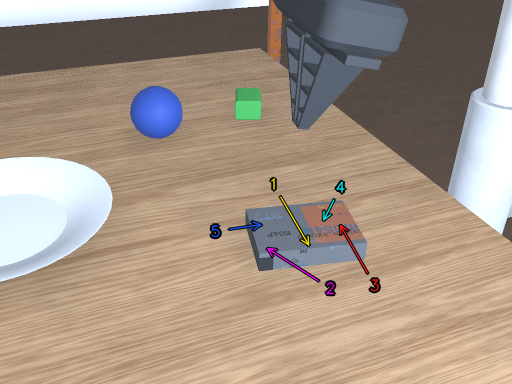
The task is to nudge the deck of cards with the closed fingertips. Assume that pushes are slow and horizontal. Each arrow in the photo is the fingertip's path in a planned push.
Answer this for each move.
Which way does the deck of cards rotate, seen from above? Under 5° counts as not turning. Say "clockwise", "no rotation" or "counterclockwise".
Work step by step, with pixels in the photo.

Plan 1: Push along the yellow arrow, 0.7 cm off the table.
Center of mass: (303, 233)
Path: (280, 196) to (308, 244)
The line of the push goes through the center of mass.
That leaves almost no lever to turn it.
Answer: no rotation
